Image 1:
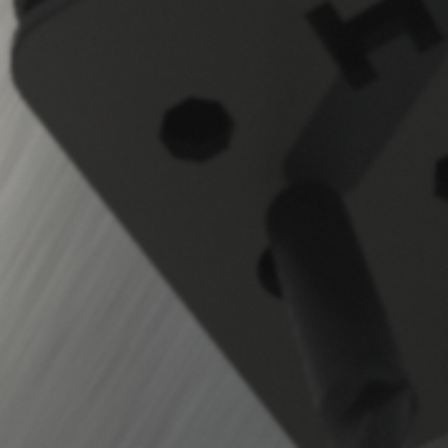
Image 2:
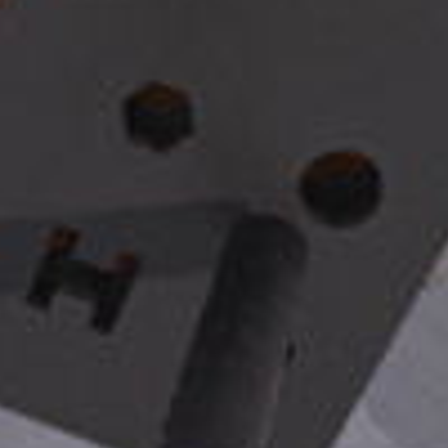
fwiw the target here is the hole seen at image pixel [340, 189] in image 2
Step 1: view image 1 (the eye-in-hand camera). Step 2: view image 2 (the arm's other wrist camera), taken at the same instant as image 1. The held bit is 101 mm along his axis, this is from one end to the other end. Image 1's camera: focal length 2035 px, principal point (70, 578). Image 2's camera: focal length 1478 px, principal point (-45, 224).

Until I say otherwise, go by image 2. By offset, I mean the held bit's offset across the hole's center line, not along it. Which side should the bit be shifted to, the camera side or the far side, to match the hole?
The camera side, 3.6 mm.
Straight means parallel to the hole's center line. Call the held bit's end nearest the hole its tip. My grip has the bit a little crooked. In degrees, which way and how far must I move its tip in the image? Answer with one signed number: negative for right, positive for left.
11°
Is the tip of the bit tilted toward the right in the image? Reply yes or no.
yes
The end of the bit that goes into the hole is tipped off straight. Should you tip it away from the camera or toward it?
away
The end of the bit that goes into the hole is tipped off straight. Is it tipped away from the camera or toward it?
toward
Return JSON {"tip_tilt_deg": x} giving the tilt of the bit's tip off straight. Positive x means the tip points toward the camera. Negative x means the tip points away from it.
{"tip_tilt_deg": 2}
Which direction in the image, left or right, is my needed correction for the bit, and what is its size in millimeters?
Right, 8.7 mm
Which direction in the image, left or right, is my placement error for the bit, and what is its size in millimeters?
Left, 8.7 mm
